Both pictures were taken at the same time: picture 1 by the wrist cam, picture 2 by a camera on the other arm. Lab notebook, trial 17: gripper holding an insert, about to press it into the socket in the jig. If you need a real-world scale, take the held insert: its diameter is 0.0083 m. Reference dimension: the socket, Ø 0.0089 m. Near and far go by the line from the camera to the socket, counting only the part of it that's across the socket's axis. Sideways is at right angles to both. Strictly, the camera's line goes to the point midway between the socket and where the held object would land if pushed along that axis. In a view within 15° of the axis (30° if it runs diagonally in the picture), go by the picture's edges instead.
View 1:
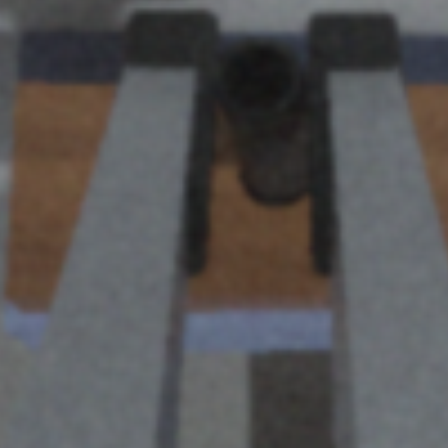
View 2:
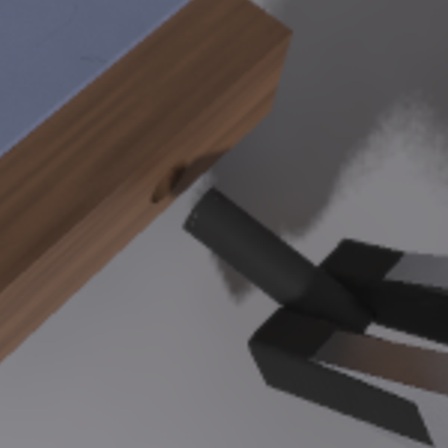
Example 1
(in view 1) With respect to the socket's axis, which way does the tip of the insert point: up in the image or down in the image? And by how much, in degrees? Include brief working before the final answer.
Tip at (279, 158)
30 mm back along its center line: (259, 81)
If it were straight, that would be at (283, 103)
The difference has a component of 21.6 px up in the image
At about 10.56 px/mm, that's 21.6 / 10.56 = 2.0 mm
Its rear end leans asin(2.0 / 30) = 4° that way, so its tip points down in the image
So: 4° down

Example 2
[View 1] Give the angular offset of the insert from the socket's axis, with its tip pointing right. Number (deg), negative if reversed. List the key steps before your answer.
Tip at (279, 158)
30 mm back along its center line: (259, 81)
If it were straight, that would be at (283, 103)
The difference has a component of 24.4 px left
At about 10.77 px/mm, that's 24.4 / 10.77 = 2.3 mm
Its rear end leans asin(2.3 / 30) = 4° that way, so its tip points right
So: 4

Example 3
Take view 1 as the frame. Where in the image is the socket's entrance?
(277, 169)

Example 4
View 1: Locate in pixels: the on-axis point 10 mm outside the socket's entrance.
(278, 153)

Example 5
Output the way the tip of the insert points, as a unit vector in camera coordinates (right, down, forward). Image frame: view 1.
[-0.01, 0.36, 0.93]

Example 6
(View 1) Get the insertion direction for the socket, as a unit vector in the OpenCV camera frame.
[-0.08, 0.30, 0.95]

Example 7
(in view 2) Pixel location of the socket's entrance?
(168, 181)

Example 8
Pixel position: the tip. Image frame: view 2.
(198, 207)

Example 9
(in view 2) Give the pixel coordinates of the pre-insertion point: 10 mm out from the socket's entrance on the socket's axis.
(215, 220)

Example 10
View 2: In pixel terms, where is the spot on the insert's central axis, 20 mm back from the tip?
(300, 287)

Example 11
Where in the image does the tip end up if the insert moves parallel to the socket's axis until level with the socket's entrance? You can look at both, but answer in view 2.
(168, 182)

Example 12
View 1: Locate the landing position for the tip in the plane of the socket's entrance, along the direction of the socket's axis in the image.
(278, 169)
